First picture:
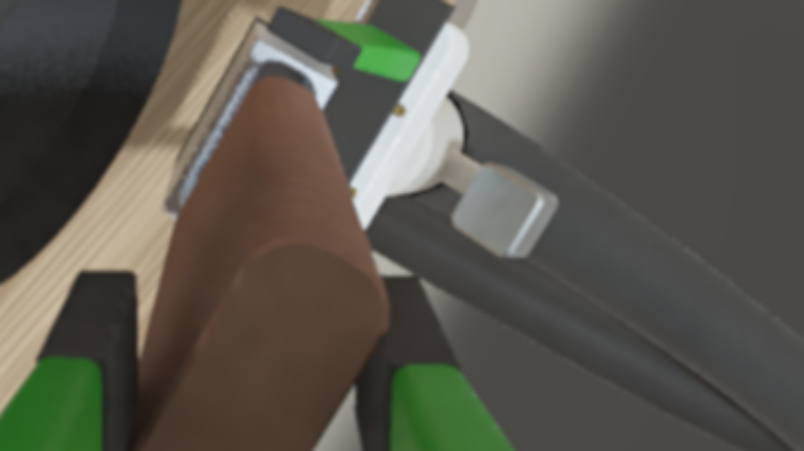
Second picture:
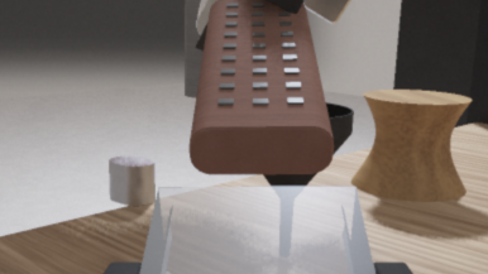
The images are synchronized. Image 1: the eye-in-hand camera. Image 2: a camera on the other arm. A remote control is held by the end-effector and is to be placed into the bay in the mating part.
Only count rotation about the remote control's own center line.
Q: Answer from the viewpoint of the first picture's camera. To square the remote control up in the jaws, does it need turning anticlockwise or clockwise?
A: anticlockwise
